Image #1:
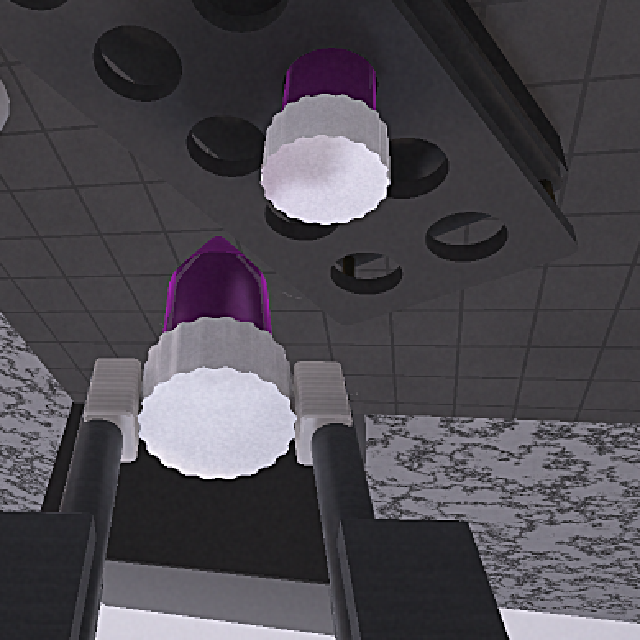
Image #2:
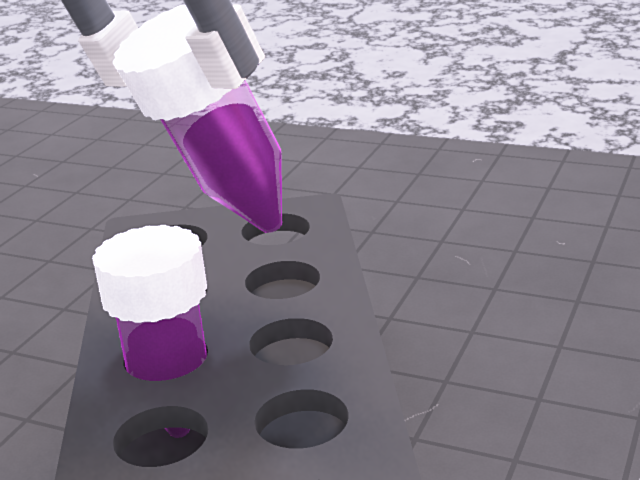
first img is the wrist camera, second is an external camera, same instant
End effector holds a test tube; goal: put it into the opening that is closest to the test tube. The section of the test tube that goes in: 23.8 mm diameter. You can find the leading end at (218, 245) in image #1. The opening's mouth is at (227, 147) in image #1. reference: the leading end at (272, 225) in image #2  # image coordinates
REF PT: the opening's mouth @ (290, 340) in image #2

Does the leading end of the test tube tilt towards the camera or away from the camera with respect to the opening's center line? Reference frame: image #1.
Away

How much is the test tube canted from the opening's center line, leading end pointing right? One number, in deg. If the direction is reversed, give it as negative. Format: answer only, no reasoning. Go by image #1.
-5

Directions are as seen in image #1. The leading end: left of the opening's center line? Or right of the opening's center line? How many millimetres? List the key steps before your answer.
Leading end at (218, 245), opening at (227, 147)
Gap along the axis ≈ 37.5 mm
Pushed straight in, it lands at (235, 149)
Its miss has a component of 8.8 px right
Scale that way ≈ 3.34 px/mm
Offset = 8.8 / 3.34 = 2.6 mm
Answer: Right, 2.6 mm

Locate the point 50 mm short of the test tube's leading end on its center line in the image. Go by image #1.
(217, 376)

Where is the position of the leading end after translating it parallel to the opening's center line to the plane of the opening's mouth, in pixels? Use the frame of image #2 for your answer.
(284, 337)
